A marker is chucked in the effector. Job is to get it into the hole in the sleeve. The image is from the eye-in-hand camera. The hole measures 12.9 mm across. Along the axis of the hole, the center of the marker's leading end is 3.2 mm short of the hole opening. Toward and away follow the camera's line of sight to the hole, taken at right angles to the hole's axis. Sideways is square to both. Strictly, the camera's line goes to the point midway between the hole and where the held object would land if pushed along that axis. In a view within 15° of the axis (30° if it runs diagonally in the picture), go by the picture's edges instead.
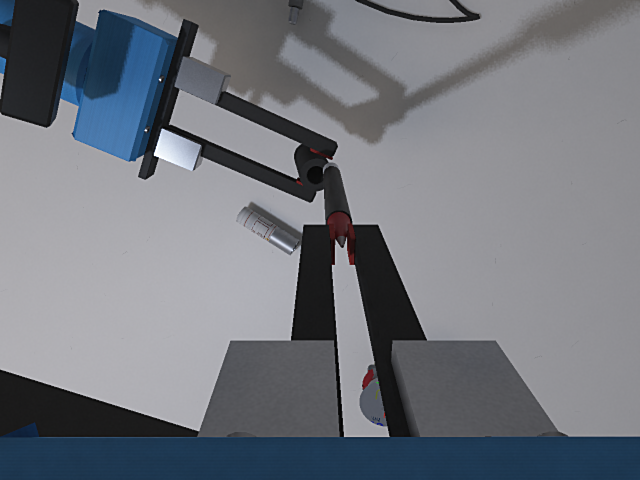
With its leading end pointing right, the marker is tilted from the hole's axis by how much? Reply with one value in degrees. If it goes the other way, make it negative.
4
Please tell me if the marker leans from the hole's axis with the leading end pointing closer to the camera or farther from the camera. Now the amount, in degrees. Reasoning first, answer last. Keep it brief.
If it were straight, the marker would be seen about 19° from end-on
It's seen about 11° from end-on
Its back end leans 19 - 11 = 8° closer to the camera, so its leading end points farther from the camera
Answer: 8° farther
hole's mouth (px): (316, 175)
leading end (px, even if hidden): (331, 170)
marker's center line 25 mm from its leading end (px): (332, 178)
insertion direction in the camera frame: [-0.13, -0.43, 0.89]
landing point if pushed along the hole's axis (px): (330, 169)
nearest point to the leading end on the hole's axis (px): (317, 176)
